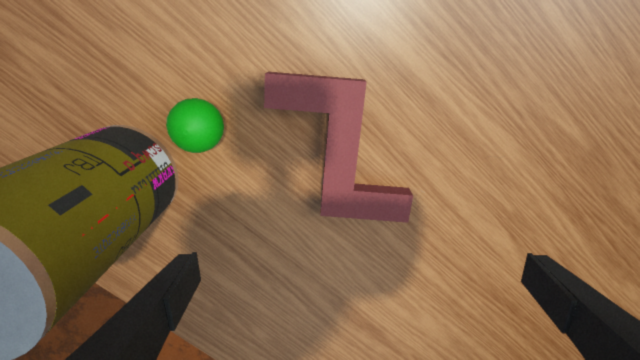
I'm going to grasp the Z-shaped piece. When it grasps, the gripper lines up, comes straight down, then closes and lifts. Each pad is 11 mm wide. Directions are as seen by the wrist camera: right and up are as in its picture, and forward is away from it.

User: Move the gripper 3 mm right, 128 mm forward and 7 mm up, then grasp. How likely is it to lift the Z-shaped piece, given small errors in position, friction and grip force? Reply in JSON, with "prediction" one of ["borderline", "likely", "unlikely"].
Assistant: {"prediction": "borderline"}
